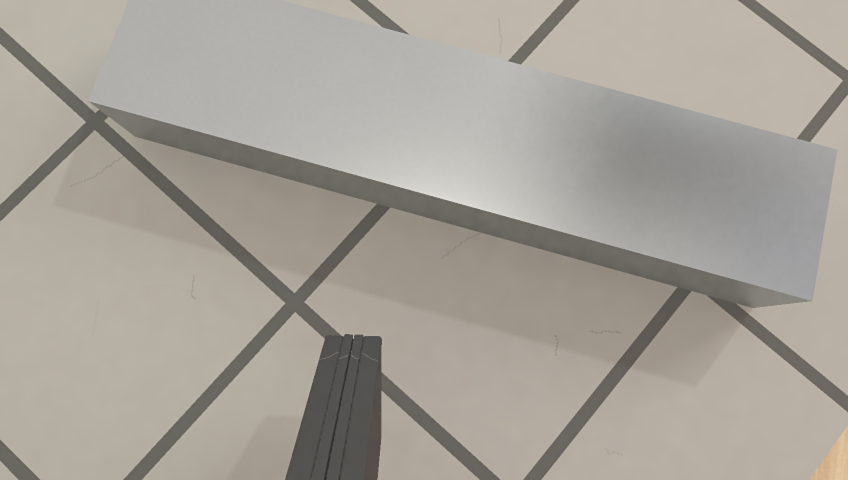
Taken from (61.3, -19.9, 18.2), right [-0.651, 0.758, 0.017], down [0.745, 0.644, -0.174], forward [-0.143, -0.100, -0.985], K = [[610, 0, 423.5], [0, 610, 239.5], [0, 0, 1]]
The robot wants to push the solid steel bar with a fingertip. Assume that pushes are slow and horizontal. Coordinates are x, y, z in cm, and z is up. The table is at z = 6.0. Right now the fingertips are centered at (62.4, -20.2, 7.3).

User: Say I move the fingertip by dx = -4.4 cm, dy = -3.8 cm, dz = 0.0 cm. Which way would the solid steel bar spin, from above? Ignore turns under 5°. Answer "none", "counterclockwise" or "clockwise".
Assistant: clockwise
